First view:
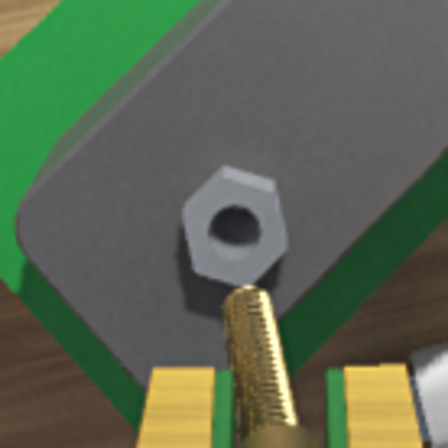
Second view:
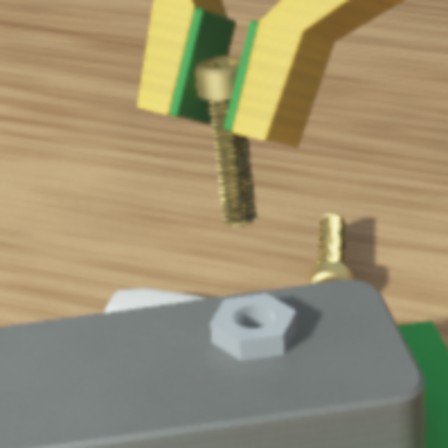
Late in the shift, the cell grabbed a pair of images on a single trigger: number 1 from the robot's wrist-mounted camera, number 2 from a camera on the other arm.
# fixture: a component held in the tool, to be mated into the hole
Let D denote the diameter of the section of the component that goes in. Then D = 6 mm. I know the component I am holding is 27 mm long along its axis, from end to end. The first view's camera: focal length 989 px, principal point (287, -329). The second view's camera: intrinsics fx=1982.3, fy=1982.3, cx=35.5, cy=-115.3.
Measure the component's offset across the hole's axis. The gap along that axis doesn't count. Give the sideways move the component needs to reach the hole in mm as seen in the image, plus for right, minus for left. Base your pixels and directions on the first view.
-2.1 mm
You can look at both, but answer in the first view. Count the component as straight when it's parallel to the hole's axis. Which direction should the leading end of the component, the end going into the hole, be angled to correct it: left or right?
right
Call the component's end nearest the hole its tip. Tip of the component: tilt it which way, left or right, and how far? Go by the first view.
10° to the right
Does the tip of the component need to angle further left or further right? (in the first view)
Further right
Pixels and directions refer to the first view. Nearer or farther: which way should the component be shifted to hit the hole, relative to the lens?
Nearer
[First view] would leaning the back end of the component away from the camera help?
no
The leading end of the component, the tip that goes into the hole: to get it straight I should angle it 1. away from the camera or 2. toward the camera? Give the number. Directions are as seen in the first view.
1
